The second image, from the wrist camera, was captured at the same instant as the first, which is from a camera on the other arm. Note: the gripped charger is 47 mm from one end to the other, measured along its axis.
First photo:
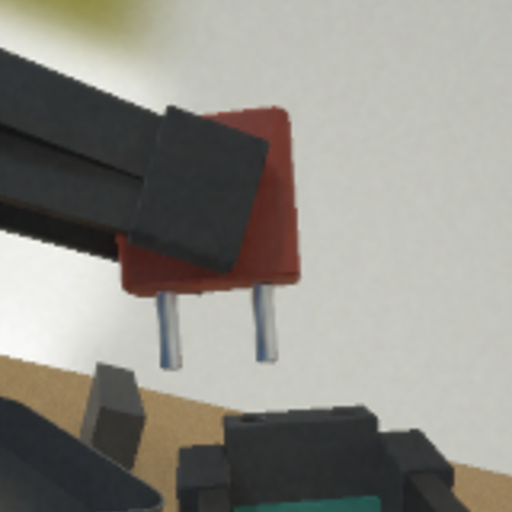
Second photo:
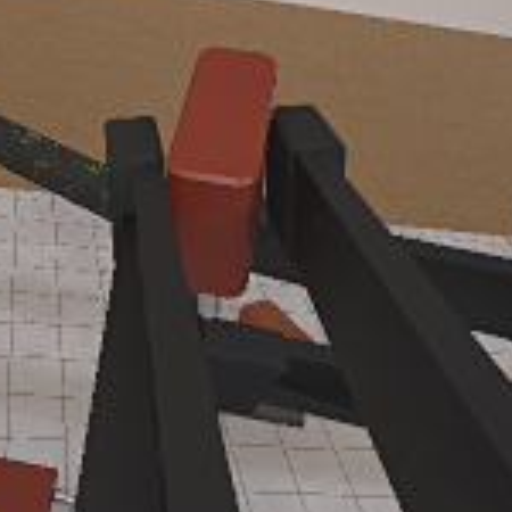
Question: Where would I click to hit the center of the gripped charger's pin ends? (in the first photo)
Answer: [219, 366]
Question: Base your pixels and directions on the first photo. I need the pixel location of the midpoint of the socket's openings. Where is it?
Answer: [297, 415]
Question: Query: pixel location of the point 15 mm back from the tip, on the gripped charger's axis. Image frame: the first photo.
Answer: [213, 290]
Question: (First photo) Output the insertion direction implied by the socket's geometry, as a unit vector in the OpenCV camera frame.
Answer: [0.06, 0.98, 0.20]
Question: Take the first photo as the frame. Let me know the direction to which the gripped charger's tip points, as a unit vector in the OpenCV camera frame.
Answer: [0.07, 1.00, 0.04]
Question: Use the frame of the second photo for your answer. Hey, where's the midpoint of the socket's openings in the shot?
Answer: [196, 245]
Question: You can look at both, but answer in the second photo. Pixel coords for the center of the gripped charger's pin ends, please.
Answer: [216, 272]
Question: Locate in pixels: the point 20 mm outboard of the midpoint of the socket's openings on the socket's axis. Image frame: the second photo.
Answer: [213, 188]
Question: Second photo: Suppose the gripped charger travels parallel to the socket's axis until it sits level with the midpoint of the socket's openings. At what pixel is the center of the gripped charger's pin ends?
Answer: [206, 303]
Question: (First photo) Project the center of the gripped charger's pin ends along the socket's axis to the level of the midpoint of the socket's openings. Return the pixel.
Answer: [222, 422]
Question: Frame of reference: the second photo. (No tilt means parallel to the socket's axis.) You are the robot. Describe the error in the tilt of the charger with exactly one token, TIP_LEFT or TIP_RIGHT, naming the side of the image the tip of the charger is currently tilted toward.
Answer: TIP_RIGHT
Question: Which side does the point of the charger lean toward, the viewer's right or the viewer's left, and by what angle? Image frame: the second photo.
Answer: The viewer's right, 9.1°
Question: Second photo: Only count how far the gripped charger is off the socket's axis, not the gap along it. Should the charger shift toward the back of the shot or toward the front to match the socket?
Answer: Toward the back
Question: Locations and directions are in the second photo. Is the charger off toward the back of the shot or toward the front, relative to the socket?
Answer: Toward the front
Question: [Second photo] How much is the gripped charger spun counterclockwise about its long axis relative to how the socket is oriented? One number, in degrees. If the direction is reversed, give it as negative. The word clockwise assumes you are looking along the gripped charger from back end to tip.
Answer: -9.9
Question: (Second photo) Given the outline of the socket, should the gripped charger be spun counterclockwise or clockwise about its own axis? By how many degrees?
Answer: counterclockwise, 9.9 degrees
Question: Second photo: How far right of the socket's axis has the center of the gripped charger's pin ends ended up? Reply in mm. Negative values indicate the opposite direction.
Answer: 5.9
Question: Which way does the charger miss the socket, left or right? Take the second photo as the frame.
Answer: right
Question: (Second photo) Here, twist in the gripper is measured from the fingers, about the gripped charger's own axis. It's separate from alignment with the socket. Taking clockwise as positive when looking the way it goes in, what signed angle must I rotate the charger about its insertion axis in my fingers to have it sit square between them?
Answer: -18.3°
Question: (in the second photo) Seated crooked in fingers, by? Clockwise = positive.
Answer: +18.3°
